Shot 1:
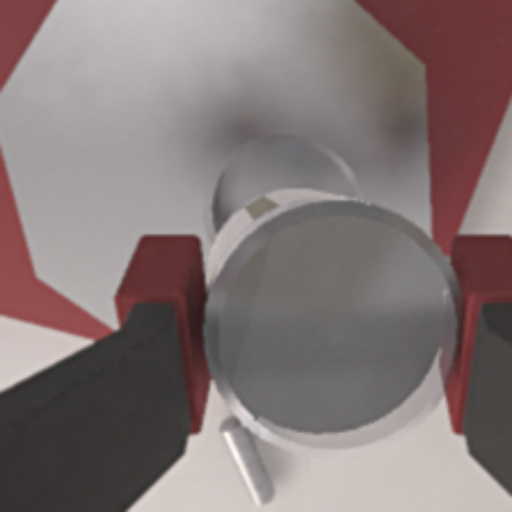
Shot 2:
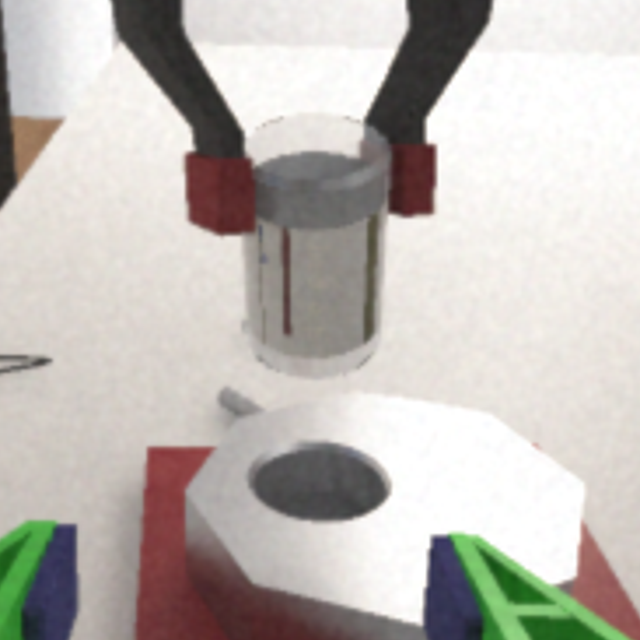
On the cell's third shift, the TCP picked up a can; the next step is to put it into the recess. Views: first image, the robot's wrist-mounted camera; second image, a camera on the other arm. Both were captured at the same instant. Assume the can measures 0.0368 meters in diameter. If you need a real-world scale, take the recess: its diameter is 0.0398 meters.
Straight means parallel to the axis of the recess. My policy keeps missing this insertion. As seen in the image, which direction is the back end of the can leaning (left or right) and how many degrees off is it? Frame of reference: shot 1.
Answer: Right, 6 degrees

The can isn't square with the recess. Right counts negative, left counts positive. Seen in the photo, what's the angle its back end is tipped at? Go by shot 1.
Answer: -6°

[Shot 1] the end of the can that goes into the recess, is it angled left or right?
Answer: left

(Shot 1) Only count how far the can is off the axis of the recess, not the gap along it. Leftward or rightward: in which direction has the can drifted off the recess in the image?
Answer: Rightward

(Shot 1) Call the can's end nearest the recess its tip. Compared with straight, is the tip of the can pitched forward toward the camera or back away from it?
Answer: The tip is pitched back away from the camera.

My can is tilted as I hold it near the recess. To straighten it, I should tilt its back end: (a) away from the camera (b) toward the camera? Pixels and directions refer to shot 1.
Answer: a

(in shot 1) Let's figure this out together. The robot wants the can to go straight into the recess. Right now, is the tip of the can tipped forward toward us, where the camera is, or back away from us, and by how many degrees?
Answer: Back away from us, 13 degrees.
